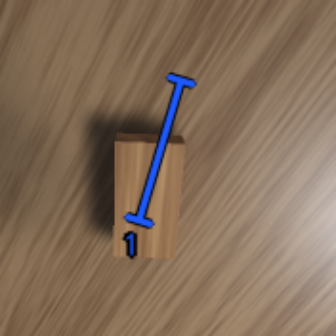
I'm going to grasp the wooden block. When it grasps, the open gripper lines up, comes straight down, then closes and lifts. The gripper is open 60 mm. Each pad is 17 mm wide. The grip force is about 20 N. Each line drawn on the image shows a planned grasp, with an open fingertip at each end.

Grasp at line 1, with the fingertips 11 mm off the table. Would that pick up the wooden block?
No
